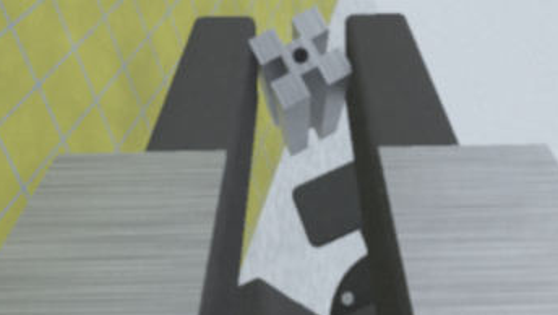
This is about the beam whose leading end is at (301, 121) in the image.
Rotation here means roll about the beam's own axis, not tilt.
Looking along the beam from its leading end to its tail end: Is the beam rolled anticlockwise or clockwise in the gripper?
clockwise
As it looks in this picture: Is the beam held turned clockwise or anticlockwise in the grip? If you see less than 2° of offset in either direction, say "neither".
anticlockwise
